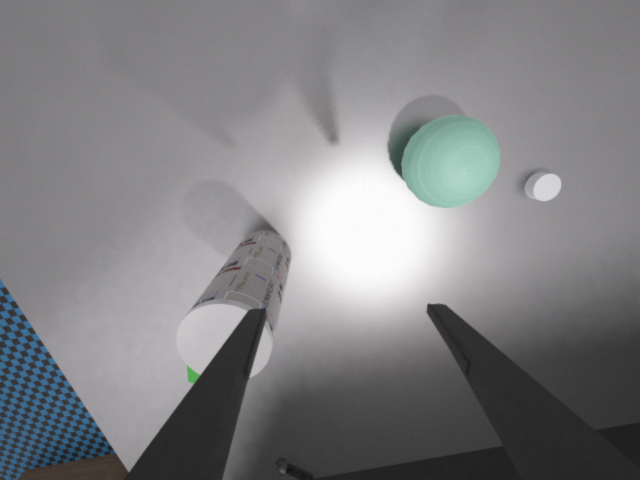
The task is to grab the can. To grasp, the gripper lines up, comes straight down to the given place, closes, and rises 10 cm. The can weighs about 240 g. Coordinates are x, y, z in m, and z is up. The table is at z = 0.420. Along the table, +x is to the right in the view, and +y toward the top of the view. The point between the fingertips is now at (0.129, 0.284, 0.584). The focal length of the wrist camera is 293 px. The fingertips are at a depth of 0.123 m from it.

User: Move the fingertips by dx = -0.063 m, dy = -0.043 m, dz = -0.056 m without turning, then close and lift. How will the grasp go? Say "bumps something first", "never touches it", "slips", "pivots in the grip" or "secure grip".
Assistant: secure grip

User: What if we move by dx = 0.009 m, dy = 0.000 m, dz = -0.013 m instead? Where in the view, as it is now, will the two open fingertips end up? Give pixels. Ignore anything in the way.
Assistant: (290, 296) and (435, 292)

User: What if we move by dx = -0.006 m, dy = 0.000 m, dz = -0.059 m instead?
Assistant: (272, 258) and (382, 255)
